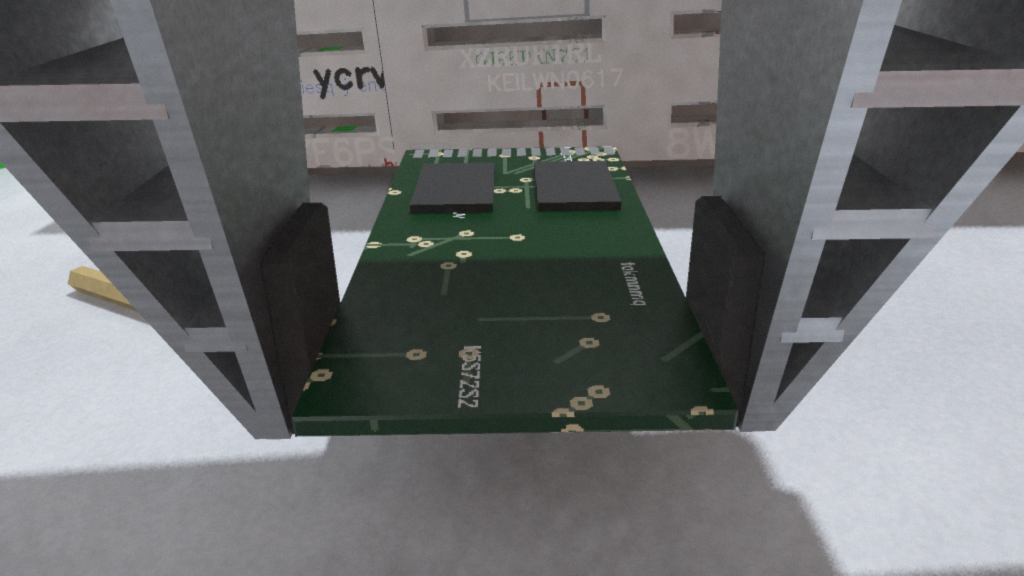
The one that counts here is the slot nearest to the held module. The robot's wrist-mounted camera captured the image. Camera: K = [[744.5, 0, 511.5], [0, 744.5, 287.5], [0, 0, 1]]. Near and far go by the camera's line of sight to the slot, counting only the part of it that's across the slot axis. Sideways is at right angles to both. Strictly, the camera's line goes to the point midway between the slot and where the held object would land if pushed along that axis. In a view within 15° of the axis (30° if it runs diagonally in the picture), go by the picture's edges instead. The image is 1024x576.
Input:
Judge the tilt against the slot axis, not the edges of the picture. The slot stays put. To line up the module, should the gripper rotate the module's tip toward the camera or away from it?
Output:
Rotate the tip 4.4° toward the camera.
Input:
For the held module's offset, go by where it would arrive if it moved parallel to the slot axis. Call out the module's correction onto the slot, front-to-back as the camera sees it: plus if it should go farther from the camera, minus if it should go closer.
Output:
+5 mm
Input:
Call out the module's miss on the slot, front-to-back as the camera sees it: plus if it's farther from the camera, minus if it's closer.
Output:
-5 mm
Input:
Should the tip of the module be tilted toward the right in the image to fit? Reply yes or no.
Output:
yes
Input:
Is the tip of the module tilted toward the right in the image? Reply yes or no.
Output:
no
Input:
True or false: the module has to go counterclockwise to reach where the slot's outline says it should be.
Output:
True.
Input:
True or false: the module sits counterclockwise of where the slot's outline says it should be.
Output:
False.
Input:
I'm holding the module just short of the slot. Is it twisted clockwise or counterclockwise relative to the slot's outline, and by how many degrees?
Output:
Clockwise, 3.1 degrees.
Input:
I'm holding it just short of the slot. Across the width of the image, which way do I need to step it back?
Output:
To the left.
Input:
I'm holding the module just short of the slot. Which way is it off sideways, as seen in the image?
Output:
Right.
